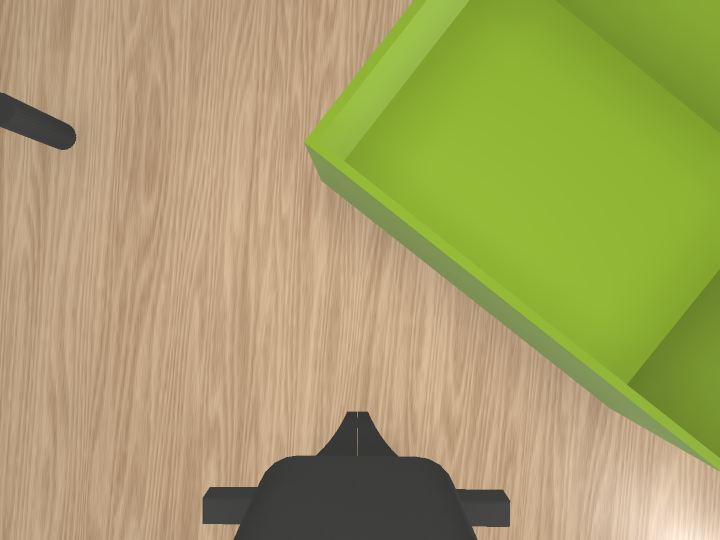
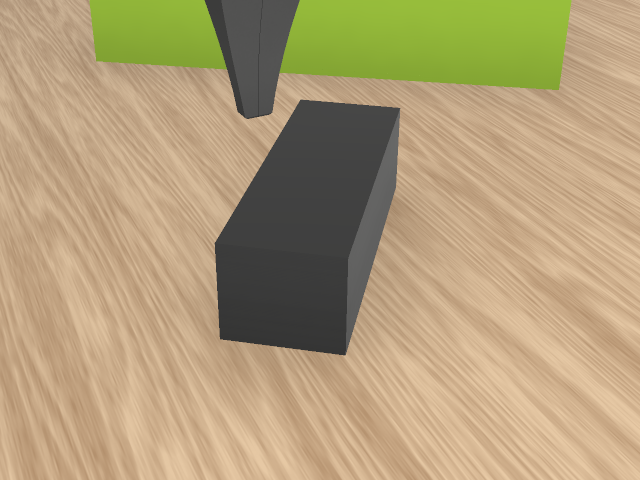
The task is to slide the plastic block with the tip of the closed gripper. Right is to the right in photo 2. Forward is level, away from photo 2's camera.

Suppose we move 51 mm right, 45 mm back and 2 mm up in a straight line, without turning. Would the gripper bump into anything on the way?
Yes.
